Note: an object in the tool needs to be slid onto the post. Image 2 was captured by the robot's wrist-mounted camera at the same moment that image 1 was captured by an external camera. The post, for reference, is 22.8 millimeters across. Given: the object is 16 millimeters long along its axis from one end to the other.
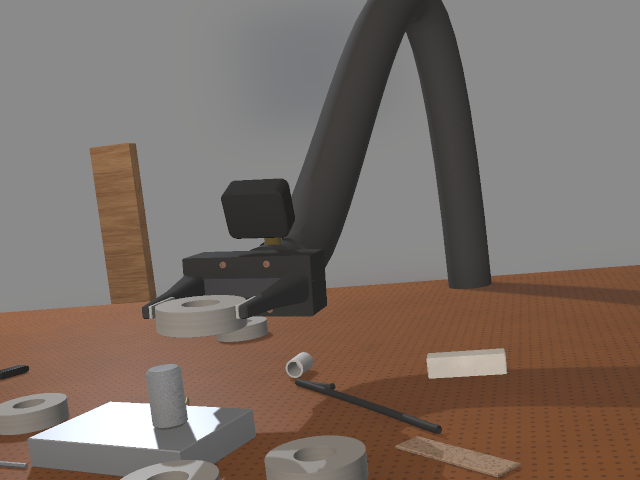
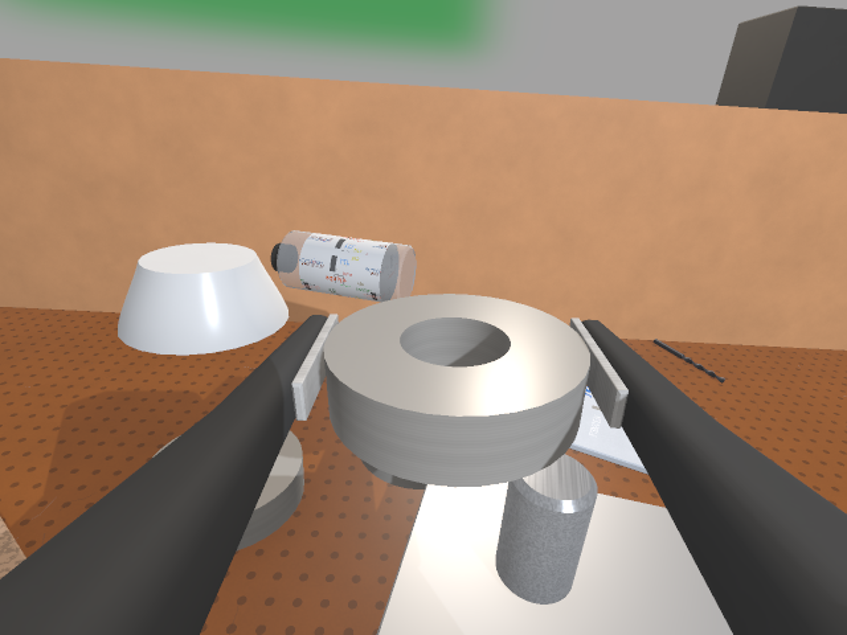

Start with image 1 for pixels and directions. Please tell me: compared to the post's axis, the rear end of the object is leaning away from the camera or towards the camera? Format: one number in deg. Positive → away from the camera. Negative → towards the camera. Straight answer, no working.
-1

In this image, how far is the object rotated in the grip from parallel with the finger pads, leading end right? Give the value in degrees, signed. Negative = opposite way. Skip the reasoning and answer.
0

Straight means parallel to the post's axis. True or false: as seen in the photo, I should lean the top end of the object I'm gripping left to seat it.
True

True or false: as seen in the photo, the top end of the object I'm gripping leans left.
False

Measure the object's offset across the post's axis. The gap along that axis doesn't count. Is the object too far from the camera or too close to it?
Too close to the camera, by 10 mm.

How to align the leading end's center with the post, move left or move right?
left

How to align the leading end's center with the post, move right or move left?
left

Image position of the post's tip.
(163, 367)

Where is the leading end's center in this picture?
(202, 327)

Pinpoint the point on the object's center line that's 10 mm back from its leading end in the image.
(201, 311)

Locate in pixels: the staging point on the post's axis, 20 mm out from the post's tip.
(158, 337)

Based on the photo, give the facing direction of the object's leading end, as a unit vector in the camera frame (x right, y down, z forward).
[0.06, 0.99, 0.11]

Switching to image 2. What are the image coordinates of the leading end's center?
(452, 398)

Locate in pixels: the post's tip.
(554, 473)

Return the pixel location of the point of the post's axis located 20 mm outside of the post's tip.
(568, 410)

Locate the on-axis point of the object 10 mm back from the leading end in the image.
(454, 361)

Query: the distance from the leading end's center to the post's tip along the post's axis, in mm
24

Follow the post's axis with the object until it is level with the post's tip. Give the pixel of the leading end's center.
(444, 477)

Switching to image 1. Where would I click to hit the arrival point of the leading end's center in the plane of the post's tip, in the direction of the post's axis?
(207, 364)

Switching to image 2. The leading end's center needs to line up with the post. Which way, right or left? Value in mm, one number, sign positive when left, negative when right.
-28

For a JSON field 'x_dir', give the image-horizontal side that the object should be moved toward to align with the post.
right
